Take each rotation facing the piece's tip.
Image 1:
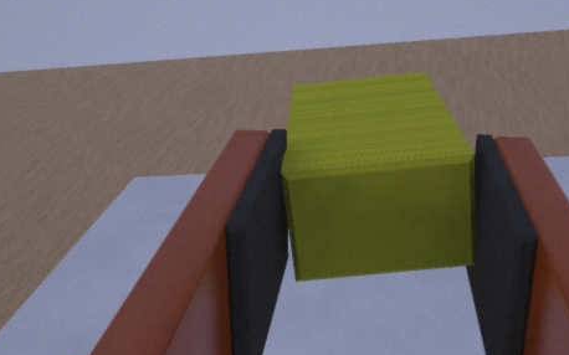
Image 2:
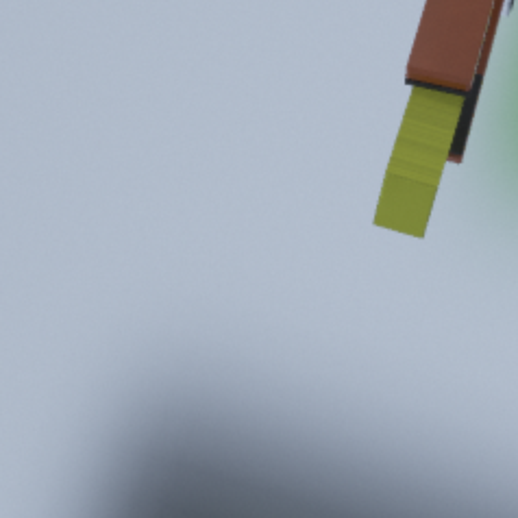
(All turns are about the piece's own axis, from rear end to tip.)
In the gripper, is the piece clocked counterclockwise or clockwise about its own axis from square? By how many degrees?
clockwise, 6°
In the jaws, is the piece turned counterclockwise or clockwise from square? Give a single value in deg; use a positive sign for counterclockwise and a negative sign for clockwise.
-6
